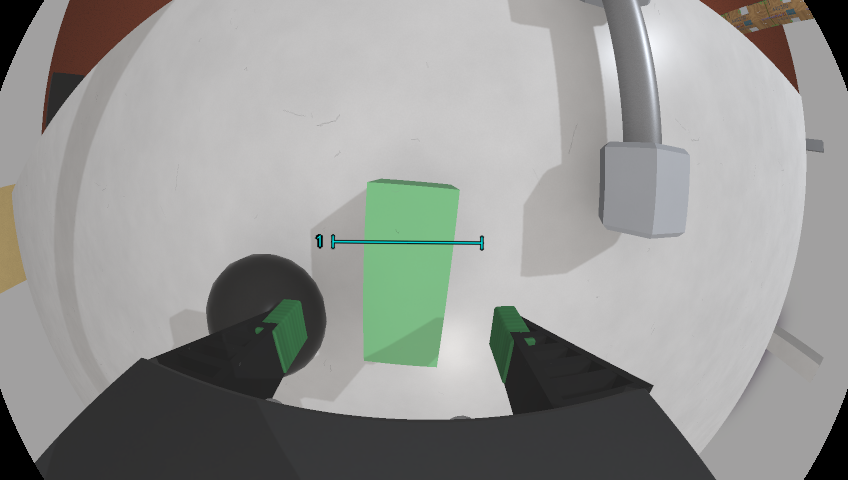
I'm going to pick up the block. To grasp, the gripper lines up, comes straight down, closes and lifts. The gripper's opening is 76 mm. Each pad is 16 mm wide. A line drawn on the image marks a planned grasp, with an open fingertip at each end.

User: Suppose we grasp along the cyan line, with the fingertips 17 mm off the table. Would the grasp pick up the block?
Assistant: Yes.

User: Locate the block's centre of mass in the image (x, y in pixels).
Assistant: [407, 272]
